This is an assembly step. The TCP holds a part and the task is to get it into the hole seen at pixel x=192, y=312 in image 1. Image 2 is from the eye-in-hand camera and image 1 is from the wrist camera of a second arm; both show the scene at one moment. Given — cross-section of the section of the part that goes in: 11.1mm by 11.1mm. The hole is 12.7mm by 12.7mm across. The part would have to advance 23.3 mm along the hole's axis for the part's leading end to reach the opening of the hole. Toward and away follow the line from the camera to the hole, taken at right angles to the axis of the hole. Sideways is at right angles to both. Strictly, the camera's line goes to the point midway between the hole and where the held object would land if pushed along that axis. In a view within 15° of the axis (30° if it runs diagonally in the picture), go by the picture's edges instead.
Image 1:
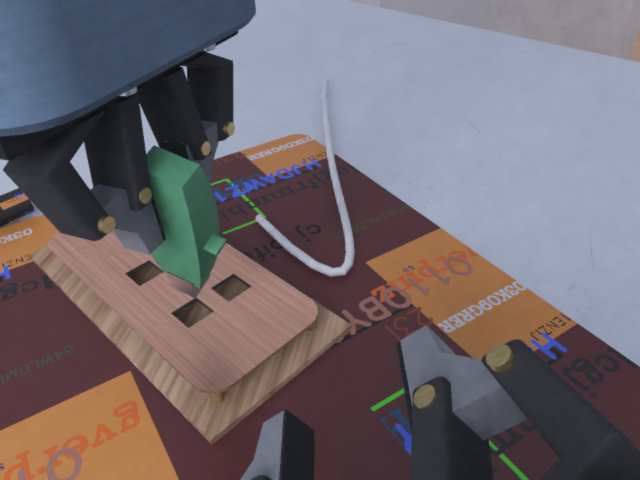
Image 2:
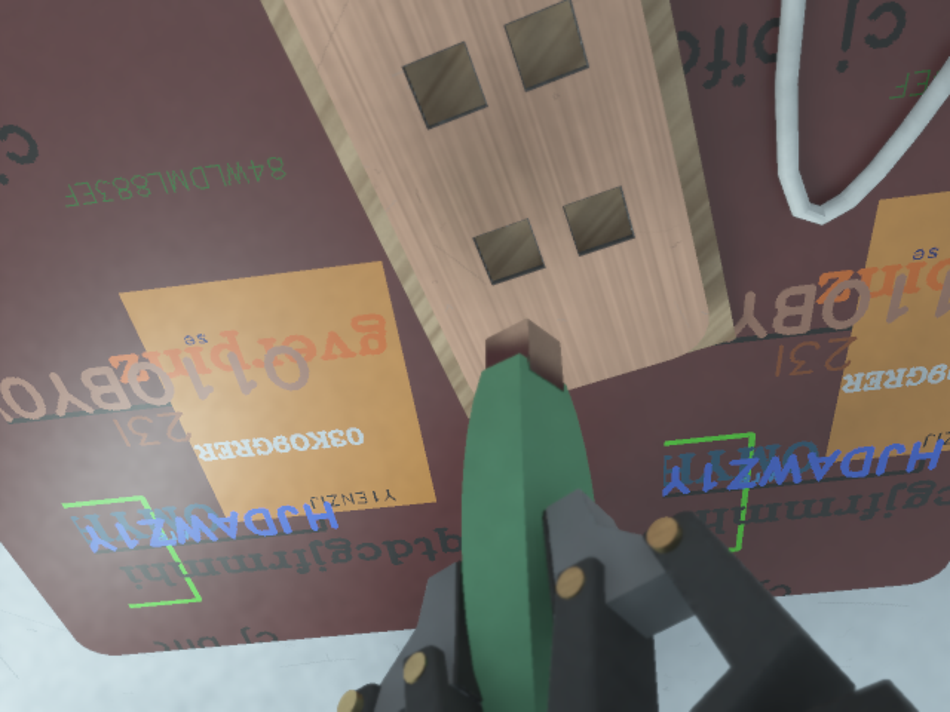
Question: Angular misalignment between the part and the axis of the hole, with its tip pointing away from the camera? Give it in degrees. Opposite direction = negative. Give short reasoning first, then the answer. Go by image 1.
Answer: If it were straight, the part would be seen about 50° from end-on
It's seen about 28° from end-on
Its rear end leans 50 - 28 = 22° towards the camera, so its tip points away from the camera
=> +22
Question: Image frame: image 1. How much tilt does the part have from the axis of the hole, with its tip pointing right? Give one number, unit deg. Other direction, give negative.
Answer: -1
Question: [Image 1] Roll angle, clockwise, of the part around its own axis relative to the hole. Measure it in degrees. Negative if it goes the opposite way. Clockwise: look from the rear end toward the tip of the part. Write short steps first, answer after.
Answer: Across its tip, its midline runs from (179, 276) to (202, 287)
Matched to the hole, that would run from (182, 273) to (199, 290)
So it's rolled about 21° counterclockwise
=> -21
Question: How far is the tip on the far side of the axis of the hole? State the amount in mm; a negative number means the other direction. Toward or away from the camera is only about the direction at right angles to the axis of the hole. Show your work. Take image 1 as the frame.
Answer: Image 1: tip at (190, 281), hole at (192, 312)
Image 2: tip at (522, 339), hole at (509, 253)
Let g be the gap along the axis, d the offset away from image 1's camera, and s the offset to the right in image 1
s ≈ 2.4 mm
In image 1 it looks 11.7 mm out along the axis: 0.73 g + 0.68 d = 11.7
In image 2 it looks 18.0 mm out along the axis: 0.45 g - 0.87 d + 0.19 s = 18.0
Solving: g = 23.5 mm, d = -8.0 mm
=> -8.0
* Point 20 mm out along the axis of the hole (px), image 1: (183, 277)
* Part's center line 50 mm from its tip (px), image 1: (176, 208)
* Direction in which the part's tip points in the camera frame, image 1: [-0.11, 0.53, 0.84]
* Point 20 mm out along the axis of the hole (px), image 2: (514, 297)
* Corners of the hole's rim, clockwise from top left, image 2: (473, 238), (527, 219), (544, 267), (492, 284)
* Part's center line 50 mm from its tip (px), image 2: (534, 581)
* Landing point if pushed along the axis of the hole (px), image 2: (516, 284)
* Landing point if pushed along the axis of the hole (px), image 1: (201, 323)
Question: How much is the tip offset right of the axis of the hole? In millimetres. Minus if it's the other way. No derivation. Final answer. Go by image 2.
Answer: +0.6
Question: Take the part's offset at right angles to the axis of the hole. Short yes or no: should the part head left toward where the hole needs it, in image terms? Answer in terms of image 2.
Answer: Yes
